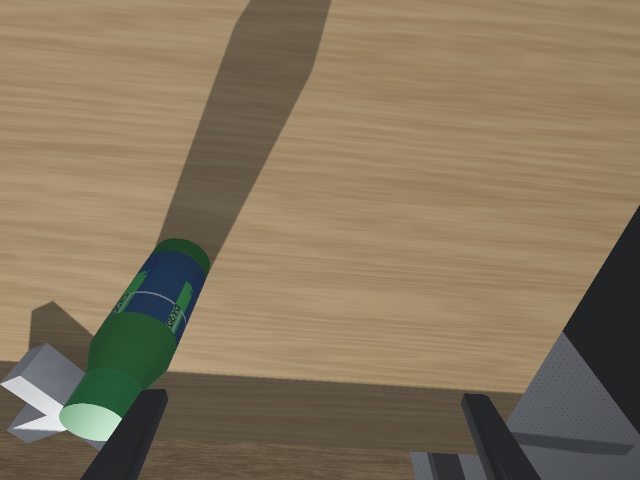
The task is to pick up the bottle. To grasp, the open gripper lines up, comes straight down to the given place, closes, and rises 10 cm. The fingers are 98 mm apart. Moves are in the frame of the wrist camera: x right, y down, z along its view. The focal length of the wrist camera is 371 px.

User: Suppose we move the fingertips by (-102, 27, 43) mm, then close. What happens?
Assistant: It's held firmly, and lifts cleanly.

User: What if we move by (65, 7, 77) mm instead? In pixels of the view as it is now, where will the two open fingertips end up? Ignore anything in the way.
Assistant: (347, 346) and (528, 349)

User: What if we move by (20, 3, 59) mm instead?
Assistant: (257, 350) and (456, 353)

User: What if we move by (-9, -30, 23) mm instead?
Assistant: (168, 293) and (416, 297)

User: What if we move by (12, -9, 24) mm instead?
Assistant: (223, 346) and (469, 350)

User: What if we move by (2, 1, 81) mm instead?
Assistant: (231, 335) and (408, 338)

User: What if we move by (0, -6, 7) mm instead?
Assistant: (175, 367) and (454, 372)

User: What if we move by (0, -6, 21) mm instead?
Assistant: (189, 356) and (441, 360)
